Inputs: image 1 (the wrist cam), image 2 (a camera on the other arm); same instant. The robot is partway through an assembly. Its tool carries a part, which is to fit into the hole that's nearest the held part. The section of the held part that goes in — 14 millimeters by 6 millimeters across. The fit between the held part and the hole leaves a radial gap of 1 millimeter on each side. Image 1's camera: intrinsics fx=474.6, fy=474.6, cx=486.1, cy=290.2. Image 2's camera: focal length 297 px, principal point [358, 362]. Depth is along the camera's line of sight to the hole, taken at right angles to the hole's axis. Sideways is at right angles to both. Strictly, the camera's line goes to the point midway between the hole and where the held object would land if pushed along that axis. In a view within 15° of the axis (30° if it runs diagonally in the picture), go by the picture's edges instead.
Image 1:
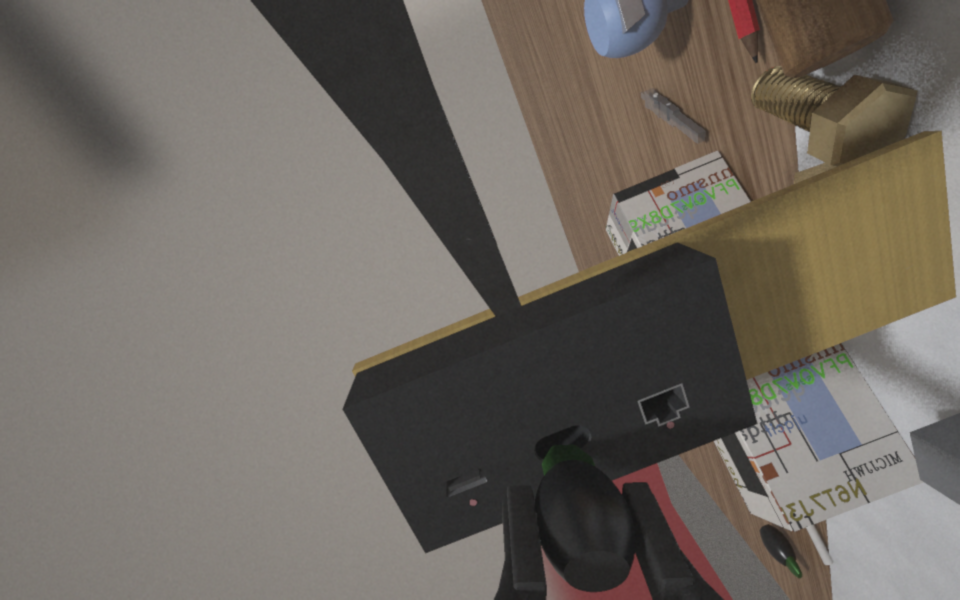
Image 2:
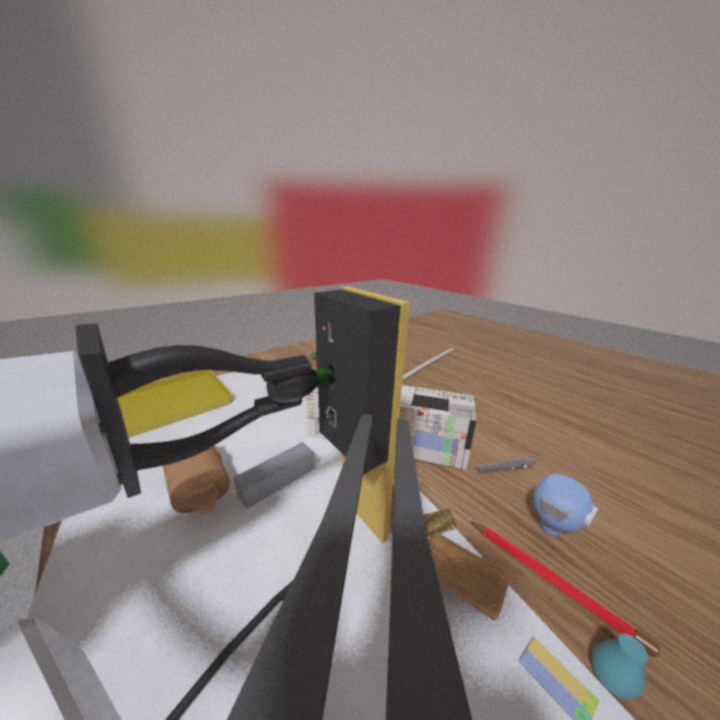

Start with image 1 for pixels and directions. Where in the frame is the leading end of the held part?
[564, 450]
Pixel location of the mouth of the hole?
[562, 443]
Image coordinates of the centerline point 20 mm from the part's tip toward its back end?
[577, 501]
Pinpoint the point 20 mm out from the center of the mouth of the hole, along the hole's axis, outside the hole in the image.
[582, 493]
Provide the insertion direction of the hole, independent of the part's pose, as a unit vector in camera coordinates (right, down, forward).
[-0.08, -0.29, 0.95]
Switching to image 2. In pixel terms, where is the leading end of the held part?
[329, 375]
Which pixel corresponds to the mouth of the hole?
[331, 376]
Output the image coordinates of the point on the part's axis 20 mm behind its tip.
[301, 382]
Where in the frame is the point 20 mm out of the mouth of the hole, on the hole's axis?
[303, 385]
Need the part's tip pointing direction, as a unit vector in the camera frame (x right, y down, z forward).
[0.78, -0.17, 0.60]
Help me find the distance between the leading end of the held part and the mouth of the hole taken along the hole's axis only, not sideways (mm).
0
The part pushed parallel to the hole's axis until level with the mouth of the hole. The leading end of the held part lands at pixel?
[329, 375]
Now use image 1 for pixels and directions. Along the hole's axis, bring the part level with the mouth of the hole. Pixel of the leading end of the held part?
[563, 449]
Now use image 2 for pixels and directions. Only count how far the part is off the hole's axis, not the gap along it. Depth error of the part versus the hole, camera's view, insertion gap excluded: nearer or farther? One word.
farther
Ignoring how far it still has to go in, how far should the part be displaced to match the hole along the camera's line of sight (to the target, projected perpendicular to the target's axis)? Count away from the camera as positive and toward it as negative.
-1 mm
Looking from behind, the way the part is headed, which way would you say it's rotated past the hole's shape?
Clockwise.
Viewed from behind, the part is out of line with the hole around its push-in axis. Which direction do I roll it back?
Counterclockwise
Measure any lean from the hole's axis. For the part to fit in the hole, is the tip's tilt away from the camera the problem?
Yes
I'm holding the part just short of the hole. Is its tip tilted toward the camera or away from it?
Away from the camera.
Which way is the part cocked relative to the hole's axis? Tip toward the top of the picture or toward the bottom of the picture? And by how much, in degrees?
3° down
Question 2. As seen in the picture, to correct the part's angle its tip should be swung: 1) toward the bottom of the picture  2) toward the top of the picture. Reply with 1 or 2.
2
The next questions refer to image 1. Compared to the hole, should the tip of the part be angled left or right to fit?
Left.
